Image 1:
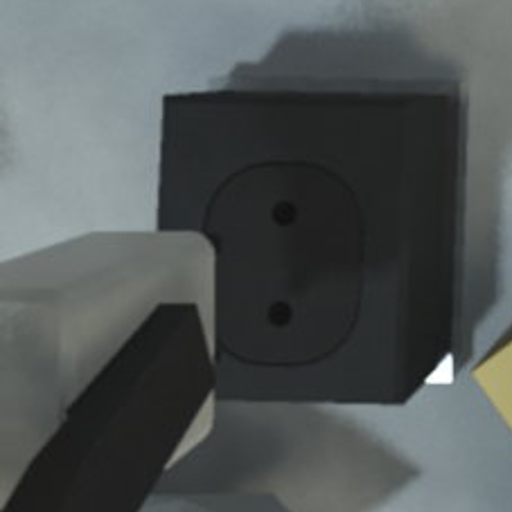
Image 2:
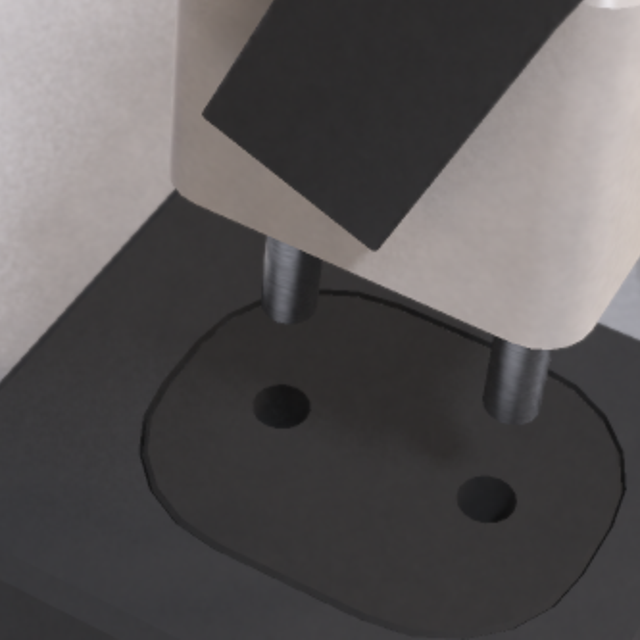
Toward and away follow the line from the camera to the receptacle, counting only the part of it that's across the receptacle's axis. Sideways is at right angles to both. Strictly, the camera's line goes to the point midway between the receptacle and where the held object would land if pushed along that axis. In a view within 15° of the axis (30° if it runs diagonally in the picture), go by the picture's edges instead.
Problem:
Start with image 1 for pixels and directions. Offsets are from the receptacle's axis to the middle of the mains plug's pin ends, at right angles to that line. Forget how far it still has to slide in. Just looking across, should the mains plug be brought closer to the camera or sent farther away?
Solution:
closer
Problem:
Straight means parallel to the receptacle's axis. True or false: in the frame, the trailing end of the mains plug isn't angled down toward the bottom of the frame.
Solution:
False
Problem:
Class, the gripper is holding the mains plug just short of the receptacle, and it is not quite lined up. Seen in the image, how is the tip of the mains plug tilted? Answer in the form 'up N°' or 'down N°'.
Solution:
up 2°
